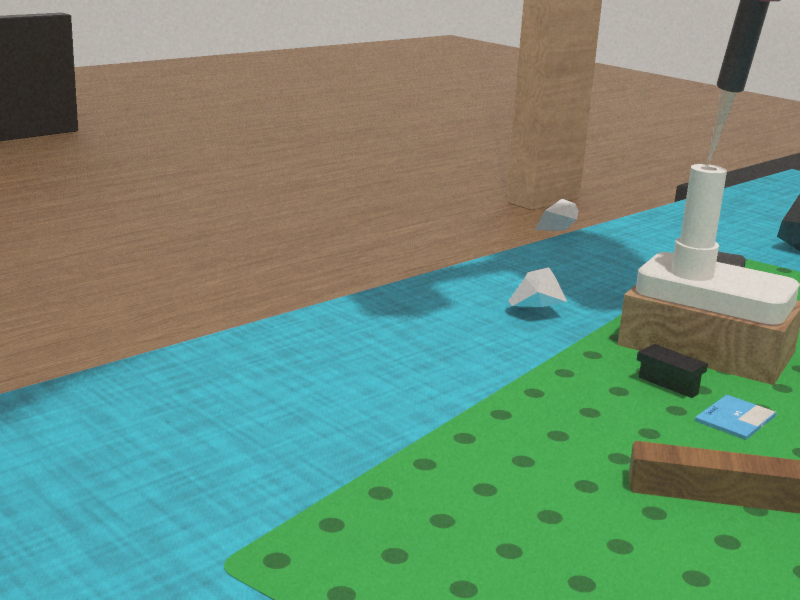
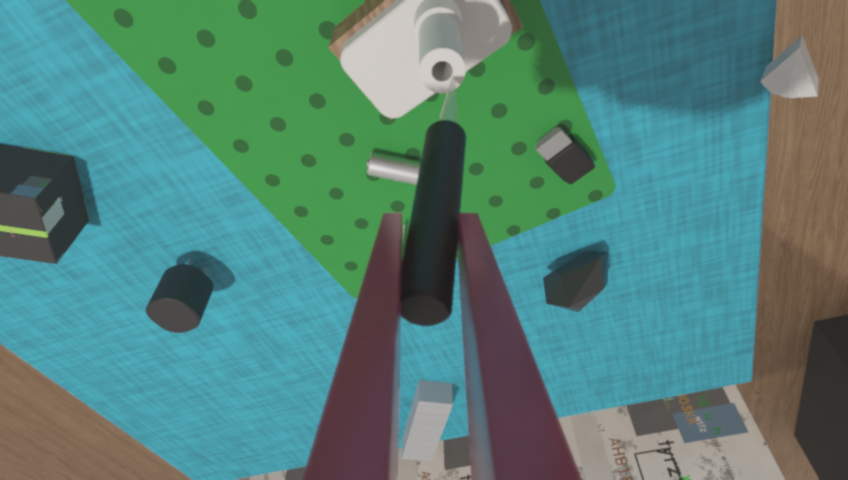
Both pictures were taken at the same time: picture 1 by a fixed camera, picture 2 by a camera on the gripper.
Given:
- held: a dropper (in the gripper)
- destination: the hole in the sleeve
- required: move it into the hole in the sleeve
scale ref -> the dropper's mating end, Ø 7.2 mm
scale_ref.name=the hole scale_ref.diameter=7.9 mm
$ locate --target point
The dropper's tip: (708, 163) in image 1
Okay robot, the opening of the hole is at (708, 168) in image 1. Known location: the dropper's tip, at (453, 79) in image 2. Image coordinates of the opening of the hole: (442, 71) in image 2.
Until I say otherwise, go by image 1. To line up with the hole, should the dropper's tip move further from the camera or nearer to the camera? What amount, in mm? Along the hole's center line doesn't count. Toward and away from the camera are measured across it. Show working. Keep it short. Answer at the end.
Image 1: tip at (708, 163), hole at (708, 168)
Image 2: tip at (453, 79), hole at (442, 71)
Let g be the gap along the axis, d the offset away from image 1's camera, and s the offset to the right in image 1
s ≈ -0.7 mm
In image 1 it looks 2.6 mm out along the axis: 0.97 g + 0.23 d = 2.6
In image 2 it looks 3.8 mm across the axis (right is positive): 0.7 d - 0.72 s = 3.8
Solving: g = 1.6 mm, d = 4.7 mm
Answer: nearer, 4.7 mm

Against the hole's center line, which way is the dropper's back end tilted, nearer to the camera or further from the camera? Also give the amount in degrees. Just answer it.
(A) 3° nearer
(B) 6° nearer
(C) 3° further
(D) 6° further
A

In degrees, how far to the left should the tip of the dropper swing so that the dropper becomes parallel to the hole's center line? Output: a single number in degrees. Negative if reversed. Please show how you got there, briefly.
Tip at (708, 163)
50 mm back along its center line: (737, 61)
If it were straight, that would be at (724, 59)
The difference has a component of 13.2 px to the right
At about 2.22 px/mm, that's 13.2 / 2.22 = 5.9 mm
Its back end leans asin(5.9 / 50) = 7° that way, so its tip points to the left
Answer: -7
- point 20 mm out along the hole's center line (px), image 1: (715, 127)
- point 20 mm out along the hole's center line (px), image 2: (444, 96)
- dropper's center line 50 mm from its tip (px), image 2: (442, 160)
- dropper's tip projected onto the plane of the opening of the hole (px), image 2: (453, 77)
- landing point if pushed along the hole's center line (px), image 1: (707, 166)

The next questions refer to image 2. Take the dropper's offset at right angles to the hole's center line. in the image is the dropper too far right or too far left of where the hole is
too far right

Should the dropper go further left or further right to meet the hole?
left
